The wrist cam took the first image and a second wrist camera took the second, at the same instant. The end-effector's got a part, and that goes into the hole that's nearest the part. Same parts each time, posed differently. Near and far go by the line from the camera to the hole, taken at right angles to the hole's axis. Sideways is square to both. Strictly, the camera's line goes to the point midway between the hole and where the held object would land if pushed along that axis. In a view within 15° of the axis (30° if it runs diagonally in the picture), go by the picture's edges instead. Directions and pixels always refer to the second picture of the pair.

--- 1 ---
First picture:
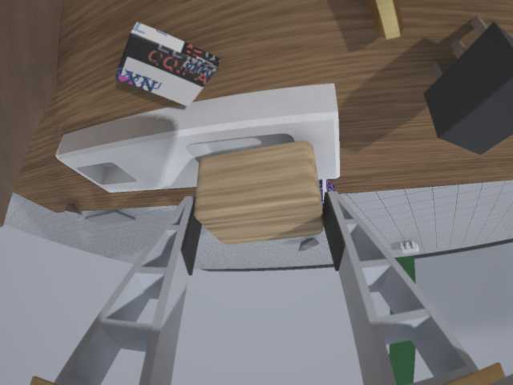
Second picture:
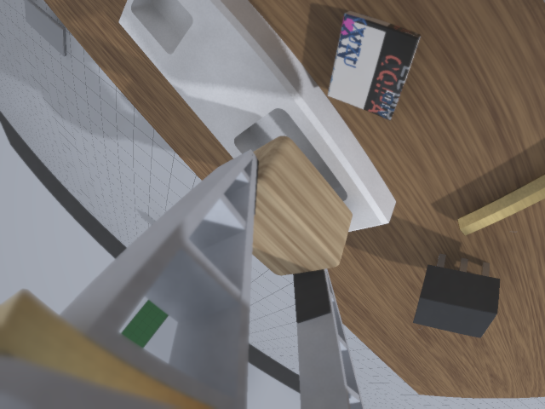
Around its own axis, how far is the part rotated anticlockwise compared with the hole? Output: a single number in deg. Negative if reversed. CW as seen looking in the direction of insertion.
-2

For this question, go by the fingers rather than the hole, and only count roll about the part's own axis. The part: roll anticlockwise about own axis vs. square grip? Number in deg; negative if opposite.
12

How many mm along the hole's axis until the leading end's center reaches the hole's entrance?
6.6 mm

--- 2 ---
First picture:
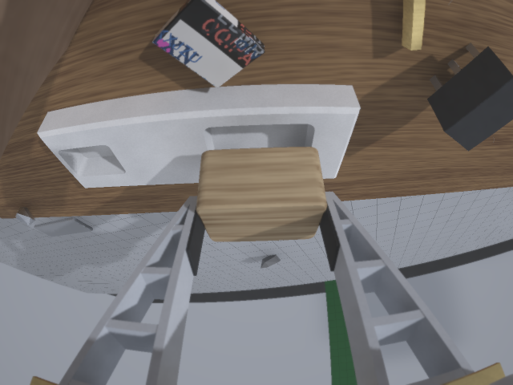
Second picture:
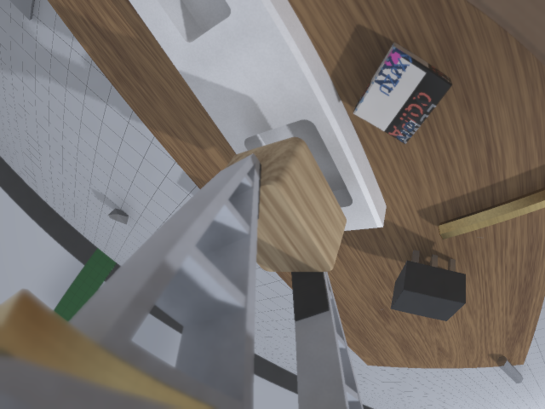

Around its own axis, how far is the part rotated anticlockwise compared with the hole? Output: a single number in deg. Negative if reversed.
0

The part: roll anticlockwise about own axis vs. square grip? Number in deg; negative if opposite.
0

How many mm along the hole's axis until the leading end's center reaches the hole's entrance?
11.0 mm

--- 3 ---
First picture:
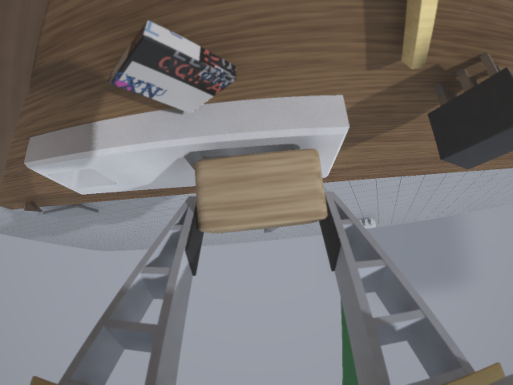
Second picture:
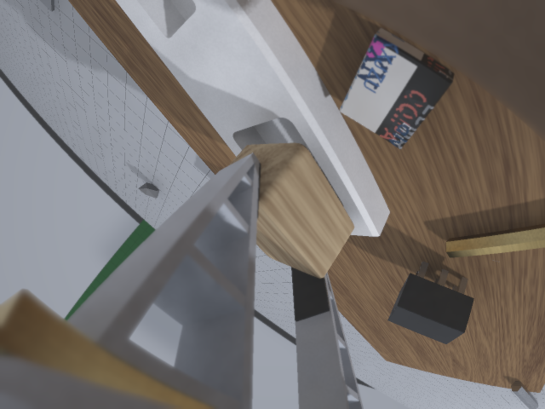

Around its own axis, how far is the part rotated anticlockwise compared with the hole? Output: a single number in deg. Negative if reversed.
-3

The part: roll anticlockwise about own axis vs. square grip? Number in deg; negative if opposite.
0

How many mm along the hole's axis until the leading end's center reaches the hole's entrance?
3.4 mm

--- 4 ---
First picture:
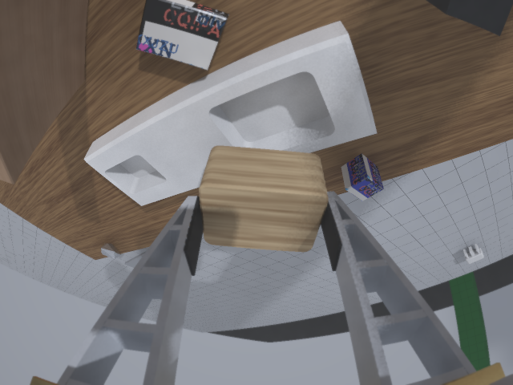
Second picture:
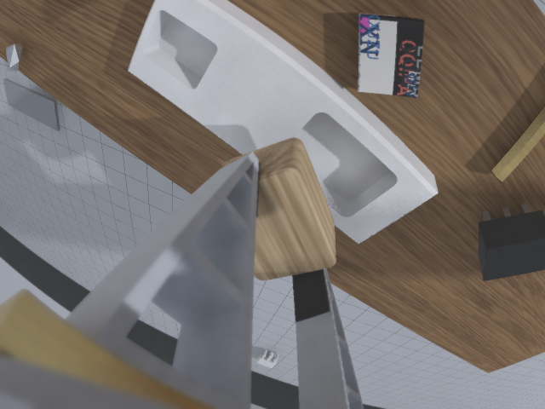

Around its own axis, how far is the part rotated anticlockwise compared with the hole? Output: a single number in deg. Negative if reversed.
-30

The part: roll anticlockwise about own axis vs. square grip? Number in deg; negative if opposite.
-6

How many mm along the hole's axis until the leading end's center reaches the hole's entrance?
15.6 mm
